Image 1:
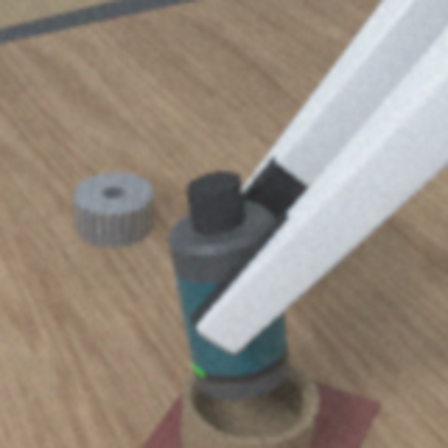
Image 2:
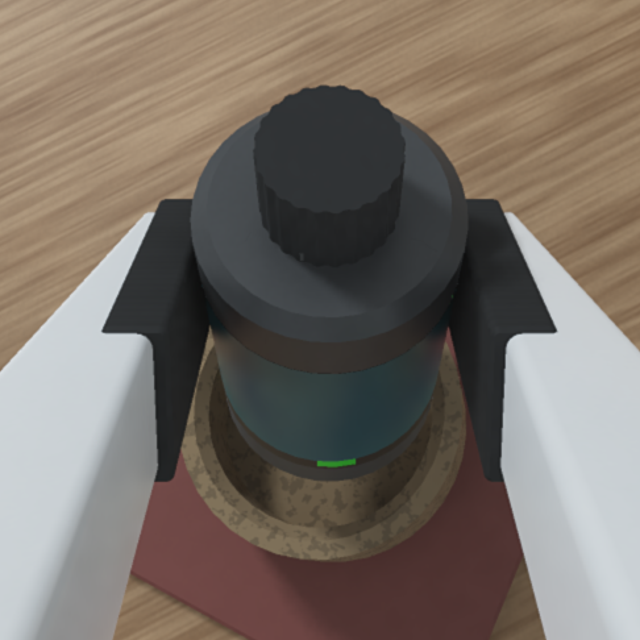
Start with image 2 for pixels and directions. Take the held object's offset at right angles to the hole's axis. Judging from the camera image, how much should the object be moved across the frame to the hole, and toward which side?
2.8 mm toward the left
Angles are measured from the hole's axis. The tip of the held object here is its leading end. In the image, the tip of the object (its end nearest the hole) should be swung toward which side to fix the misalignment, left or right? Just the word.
right
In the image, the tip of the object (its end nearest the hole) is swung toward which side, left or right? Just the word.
left
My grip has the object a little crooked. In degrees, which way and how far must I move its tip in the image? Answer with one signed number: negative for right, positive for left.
-8°
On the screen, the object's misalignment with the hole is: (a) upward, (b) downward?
(a) upward
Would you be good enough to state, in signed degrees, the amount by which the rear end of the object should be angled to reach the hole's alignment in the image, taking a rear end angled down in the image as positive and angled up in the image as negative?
+11°
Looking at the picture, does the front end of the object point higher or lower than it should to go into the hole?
lower
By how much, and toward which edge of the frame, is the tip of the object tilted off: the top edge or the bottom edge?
11° toward the bottom edge
